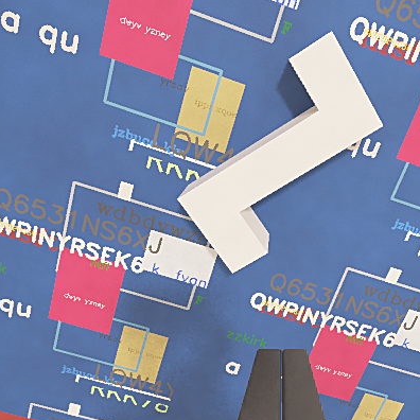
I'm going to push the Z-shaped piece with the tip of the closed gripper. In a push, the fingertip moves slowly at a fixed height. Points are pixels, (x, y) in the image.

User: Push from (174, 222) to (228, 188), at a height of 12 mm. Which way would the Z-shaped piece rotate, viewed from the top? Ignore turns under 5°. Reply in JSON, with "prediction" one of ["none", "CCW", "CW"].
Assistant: {"prediction": "none"}
